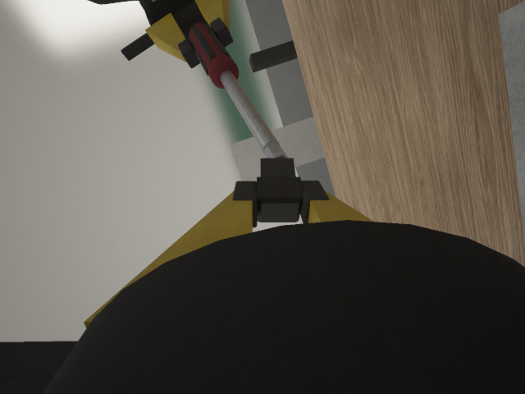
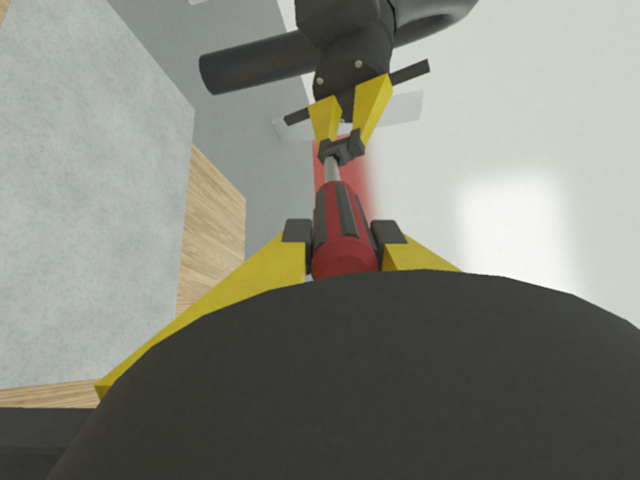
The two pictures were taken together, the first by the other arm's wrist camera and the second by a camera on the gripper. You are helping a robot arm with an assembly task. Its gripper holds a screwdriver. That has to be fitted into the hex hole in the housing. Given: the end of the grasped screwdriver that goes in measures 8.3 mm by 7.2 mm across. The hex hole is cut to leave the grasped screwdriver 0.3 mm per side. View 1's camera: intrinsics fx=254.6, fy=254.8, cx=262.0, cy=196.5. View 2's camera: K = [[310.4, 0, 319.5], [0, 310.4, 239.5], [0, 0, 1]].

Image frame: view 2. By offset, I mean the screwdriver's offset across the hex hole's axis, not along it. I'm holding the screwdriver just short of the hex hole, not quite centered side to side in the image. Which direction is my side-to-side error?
Leftward.

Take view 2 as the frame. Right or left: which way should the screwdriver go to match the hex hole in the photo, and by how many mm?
Right, 1.8 mm

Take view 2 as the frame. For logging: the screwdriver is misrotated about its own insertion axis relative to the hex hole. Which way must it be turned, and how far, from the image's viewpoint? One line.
counterclockwise 9 degrees

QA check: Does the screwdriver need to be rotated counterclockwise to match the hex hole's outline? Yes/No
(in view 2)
Yes

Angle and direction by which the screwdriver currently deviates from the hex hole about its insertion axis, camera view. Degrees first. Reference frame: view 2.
9° clockwise

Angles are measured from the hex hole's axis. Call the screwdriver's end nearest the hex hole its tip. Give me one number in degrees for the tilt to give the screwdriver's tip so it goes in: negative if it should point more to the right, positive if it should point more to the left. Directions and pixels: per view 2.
-19°

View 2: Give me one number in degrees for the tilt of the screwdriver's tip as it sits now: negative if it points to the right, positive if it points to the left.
+19°

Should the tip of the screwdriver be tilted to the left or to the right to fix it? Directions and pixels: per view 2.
The tip should be tilted to the right.

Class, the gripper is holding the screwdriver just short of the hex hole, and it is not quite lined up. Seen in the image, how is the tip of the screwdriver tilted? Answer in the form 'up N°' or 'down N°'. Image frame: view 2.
down 10°

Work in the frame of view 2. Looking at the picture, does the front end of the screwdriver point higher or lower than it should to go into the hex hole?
lower
